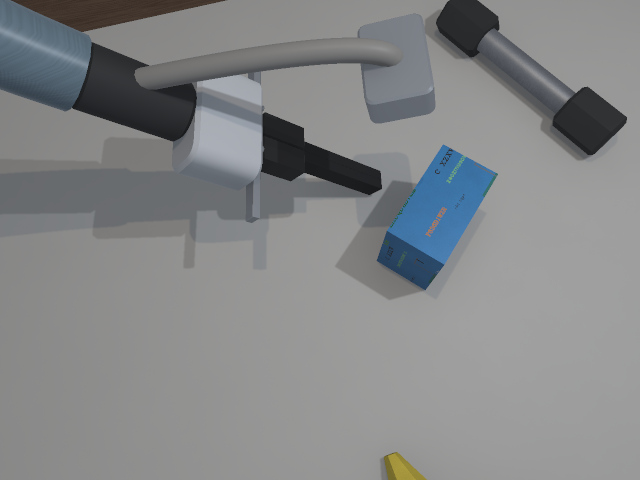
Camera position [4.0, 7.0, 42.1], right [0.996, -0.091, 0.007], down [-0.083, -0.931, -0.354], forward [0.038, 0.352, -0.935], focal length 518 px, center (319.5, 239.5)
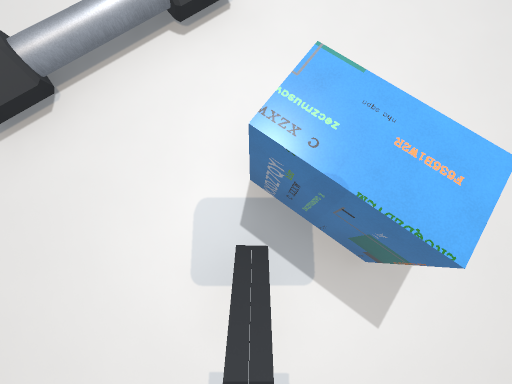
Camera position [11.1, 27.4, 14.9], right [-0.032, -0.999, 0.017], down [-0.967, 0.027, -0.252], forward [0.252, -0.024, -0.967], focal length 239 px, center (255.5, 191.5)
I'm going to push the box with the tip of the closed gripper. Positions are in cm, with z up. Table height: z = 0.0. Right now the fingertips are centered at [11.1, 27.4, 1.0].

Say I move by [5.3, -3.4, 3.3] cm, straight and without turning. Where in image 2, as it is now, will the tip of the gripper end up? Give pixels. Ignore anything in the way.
[319, 138]

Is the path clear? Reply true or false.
false

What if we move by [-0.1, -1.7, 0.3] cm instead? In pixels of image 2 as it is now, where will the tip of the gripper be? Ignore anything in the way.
[283, 253]

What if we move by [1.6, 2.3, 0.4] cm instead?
[210, 224]
